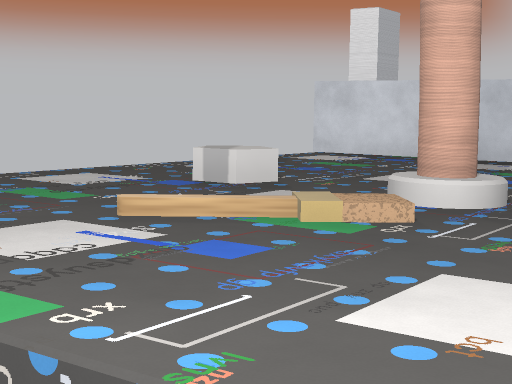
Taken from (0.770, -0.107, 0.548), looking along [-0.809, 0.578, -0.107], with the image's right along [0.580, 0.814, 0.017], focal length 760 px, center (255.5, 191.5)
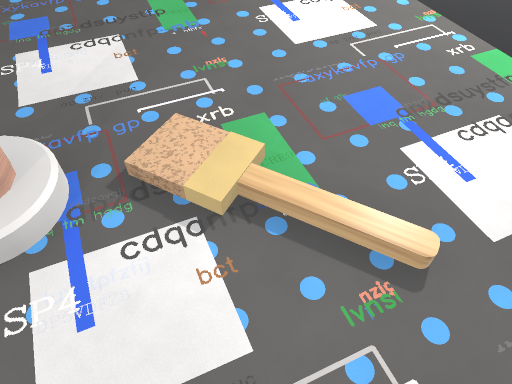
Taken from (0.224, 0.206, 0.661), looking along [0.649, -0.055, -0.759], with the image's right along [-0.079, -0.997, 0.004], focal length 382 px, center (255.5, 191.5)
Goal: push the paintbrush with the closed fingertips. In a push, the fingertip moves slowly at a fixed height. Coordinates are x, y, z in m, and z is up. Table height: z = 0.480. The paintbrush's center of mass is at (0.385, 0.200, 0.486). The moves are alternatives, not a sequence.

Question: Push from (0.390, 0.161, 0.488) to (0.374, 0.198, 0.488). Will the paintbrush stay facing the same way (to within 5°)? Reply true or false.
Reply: false

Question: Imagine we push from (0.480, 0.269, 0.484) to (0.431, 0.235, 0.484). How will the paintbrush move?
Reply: It slides along with almost no turn.

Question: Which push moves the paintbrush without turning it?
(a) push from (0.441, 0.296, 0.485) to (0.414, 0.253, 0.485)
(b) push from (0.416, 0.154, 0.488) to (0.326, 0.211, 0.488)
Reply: (a)

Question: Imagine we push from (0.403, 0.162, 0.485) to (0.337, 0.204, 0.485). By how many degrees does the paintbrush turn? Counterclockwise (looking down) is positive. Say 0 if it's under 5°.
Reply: -39

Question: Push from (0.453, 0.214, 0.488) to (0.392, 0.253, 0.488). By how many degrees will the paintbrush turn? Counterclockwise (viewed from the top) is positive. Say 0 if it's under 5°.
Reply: 28

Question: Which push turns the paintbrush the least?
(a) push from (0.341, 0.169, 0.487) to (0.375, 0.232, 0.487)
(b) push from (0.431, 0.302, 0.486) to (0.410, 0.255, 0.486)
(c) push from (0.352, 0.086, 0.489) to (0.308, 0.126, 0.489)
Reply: (b)

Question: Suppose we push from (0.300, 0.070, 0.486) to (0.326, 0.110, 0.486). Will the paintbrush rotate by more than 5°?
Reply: No

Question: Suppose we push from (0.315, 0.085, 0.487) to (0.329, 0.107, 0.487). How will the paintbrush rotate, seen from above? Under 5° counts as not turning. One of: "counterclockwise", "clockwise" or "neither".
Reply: neither

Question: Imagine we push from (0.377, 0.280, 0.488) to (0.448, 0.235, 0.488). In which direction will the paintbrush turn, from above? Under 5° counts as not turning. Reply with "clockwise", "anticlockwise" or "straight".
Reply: clockwise

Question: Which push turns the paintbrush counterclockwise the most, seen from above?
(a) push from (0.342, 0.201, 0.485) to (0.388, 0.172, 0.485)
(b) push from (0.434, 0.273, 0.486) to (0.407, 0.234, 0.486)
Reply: (a)
